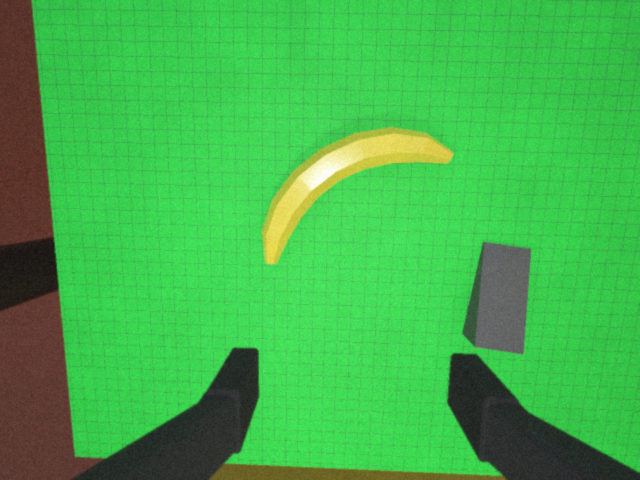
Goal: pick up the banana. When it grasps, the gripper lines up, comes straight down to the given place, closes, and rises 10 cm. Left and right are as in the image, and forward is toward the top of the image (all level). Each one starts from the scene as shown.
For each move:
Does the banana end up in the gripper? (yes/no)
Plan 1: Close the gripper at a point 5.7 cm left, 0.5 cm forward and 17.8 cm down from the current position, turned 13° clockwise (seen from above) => no
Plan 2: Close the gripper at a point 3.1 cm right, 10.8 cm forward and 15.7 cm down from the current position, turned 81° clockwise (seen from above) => no
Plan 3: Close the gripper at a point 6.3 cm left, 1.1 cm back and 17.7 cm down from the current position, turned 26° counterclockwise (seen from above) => no
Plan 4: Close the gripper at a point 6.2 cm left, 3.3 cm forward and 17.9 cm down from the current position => no
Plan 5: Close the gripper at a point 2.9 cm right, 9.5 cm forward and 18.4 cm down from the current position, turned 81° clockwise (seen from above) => yes
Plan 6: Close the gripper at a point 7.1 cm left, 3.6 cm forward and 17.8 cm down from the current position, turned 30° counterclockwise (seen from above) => no
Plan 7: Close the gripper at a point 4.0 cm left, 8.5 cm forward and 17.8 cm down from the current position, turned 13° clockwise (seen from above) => no
